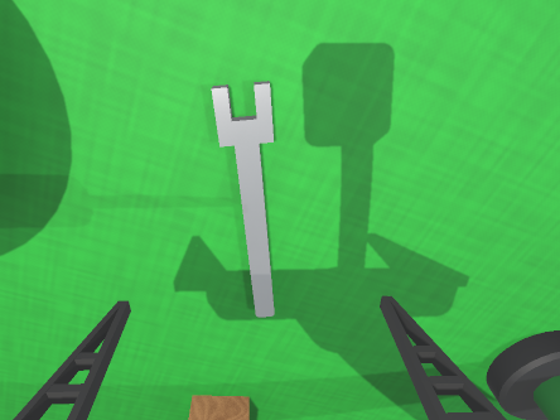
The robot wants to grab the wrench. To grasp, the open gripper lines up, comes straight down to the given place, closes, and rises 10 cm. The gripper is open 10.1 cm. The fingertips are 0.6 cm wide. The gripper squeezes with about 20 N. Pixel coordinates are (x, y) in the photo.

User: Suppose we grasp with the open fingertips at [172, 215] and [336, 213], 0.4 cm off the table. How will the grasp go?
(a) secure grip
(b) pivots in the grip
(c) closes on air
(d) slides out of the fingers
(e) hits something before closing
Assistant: a
